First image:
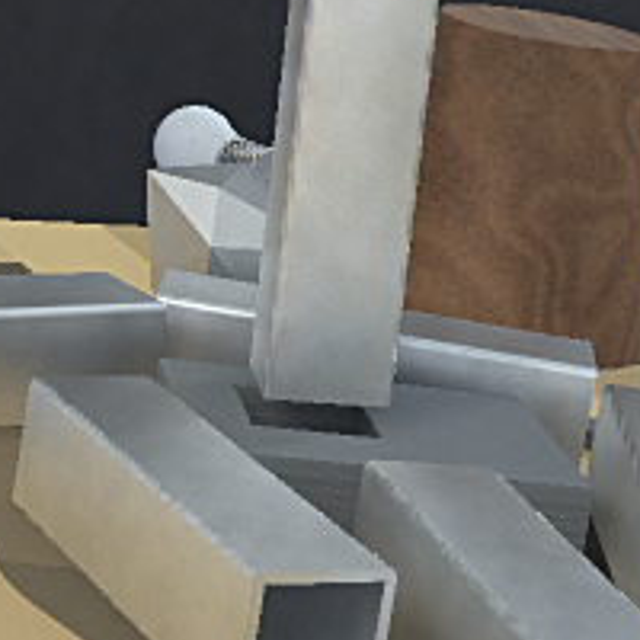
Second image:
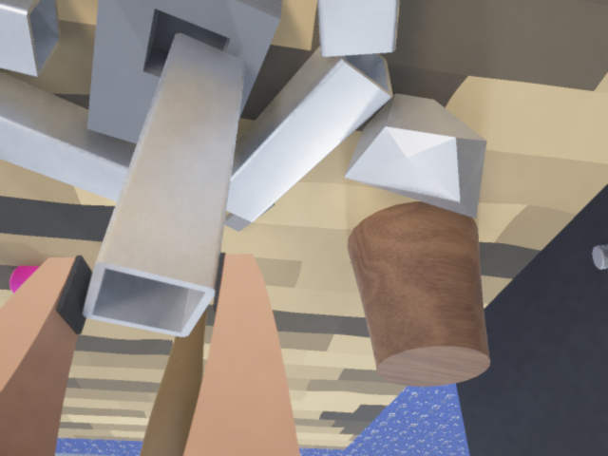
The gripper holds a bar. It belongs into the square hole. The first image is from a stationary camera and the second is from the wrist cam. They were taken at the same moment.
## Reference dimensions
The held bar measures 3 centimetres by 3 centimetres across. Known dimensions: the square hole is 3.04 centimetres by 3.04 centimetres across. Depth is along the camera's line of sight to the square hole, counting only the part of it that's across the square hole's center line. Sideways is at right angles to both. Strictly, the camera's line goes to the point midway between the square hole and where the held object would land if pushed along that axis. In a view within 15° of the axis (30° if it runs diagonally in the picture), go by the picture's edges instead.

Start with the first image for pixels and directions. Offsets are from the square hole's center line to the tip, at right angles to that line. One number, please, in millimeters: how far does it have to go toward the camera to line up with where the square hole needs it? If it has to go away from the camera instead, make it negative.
+9.6 mm
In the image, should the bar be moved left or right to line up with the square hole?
Left
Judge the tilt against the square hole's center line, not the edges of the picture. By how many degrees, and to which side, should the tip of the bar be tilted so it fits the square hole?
2.7° to the left
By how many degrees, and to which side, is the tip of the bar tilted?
2.7° to the right
